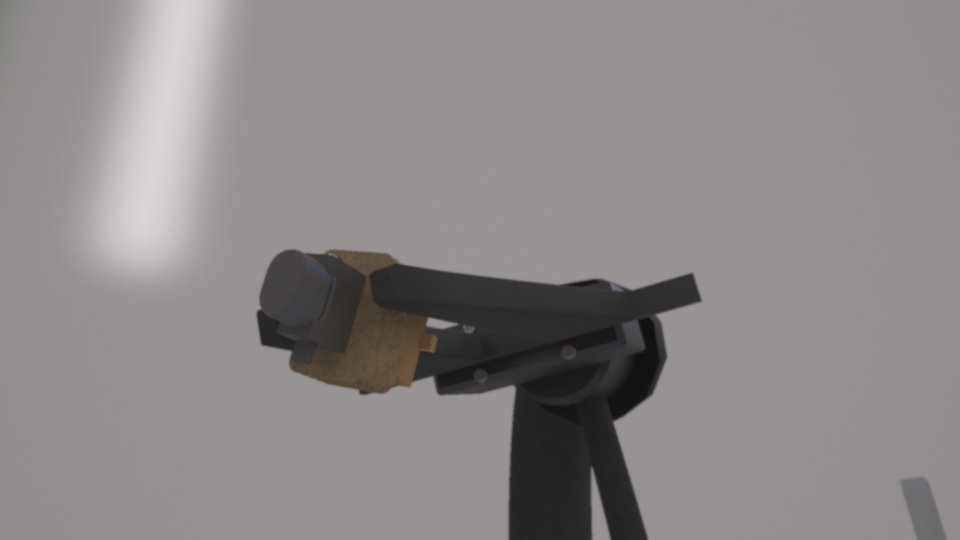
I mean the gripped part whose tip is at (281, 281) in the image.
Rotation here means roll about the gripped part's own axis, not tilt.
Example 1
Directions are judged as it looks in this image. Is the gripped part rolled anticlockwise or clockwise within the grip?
clockwise
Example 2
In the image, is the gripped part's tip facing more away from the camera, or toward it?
toward
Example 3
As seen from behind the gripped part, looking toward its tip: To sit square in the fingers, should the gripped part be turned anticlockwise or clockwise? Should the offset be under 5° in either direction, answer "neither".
clockwise
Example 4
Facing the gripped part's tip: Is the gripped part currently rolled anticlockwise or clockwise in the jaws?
clockwise
